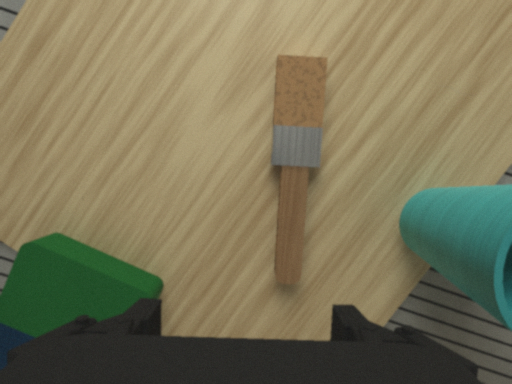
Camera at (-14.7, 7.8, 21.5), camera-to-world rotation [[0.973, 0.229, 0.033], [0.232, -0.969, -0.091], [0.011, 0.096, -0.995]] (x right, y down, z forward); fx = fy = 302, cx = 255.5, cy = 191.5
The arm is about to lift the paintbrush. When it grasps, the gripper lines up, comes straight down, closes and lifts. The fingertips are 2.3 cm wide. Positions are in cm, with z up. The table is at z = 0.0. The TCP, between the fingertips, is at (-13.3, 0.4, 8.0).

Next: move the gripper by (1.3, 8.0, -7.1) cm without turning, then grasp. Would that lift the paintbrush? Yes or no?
Yes

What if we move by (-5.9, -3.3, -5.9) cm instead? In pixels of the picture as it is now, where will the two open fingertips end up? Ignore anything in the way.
(90, 302) and (209, 306)

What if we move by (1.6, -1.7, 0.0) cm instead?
(188, 363) and (354, 367)

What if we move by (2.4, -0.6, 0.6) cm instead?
(208, 353) and (381, 358)
